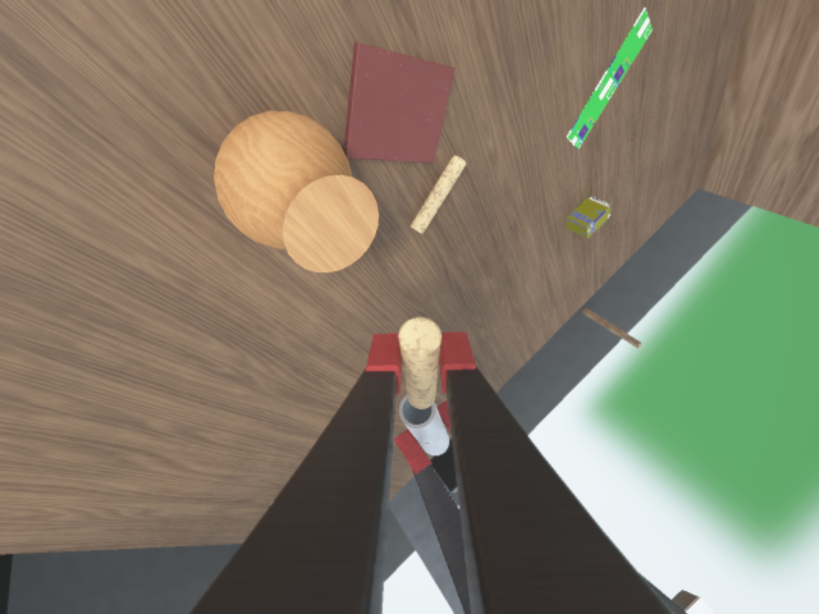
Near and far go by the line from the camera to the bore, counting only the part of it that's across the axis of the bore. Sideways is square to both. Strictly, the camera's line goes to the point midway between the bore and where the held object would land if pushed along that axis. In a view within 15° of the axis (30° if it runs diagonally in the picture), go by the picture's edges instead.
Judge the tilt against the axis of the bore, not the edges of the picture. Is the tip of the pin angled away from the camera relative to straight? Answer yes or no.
yes
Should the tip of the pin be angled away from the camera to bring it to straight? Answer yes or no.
no
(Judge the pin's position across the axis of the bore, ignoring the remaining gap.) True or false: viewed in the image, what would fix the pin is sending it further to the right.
False
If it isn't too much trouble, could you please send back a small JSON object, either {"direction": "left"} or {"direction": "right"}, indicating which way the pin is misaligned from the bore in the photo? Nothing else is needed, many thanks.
{"direction": "right"}
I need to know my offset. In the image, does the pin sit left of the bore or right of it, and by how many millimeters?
Right of it, 4.2 mm
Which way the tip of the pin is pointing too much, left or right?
It points too much to the left.
